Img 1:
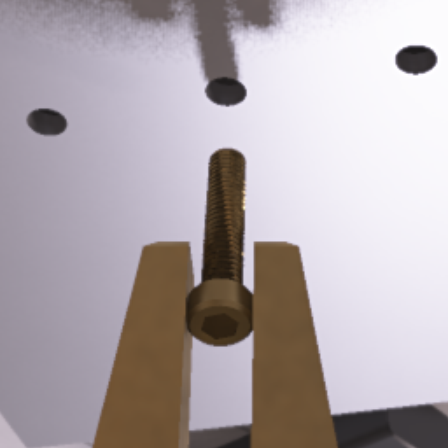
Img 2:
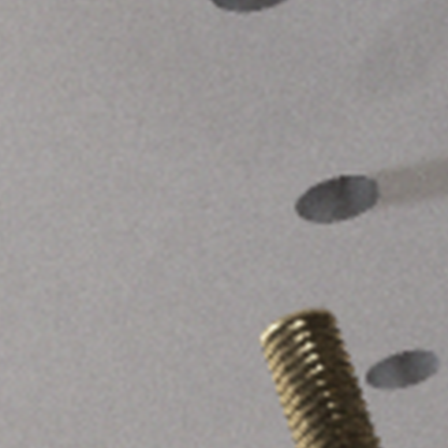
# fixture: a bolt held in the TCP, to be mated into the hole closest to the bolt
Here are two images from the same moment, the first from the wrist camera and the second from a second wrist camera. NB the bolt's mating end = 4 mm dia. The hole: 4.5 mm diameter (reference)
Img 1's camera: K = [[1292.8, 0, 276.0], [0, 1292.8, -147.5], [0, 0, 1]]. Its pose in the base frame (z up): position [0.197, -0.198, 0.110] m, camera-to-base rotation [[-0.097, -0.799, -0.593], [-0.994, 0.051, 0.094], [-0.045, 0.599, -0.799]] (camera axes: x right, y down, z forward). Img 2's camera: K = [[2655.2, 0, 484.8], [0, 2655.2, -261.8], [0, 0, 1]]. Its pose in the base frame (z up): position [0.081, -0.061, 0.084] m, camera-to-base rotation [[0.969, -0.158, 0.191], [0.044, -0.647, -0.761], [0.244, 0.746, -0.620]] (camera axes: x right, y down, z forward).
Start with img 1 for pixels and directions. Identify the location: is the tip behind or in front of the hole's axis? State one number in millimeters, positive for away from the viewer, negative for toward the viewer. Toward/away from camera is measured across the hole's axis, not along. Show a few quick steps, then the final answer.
Img 1: tip at (227, 160), hole at (225, 91)
Img 2: tip at (296, 326), hole at (338, 199)
Let g be the gap along the axis, d the offset away from img 1's camera, and s the offset to the right in img 1
s ≈ 0.9 mm
In img 1 it looks 7.0 mm out along the axis: 0.74 g + 0.67 d = 7.0
In img 2 it looks -3.5 mm across the axis (right is positive): -0.95 d - 0.31 s = -3.5
Solving: g = 6.4 mm, d = 3.4 mm
So: 3.4

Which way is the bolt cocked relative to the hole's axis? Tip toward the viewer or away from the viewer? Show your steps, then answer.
If it were straight, the bolt would be seen about 50° from end-on
It's seen about 44° from end-on
Its tail end leans 50 - 44 = 6° toward the viewer, so its tip points away from the viewer
So: away

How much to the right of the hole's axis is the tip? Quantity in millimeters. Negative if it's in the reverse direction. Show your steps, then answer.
Tip at (227, 160), hole at (225, 91)
Gap along the axis ≈ 6.4 mm
Pushed straight in, it lands at (232, 114)
Its miss has a component of 8.3 px to the right
Scale that way ≈ 9.38 px/mm
Offset = 8.3 / 9.38 = 0.9 mm
So: 0.9
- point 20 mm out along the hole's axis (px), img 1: (209, 251)
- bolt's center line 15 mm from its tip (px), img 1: (222, 274)
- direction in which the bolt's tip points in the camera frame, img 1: [0.00, -0.50, 0.86]
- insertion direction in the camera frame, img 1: [0.04, -0.60, 0.80]
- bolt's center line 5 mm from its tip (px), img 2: (328, 418)
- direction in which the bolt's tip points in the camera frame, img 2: [-0.35, -0.76, 0.55]
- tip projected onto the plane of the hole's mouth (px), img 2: (271, 215)
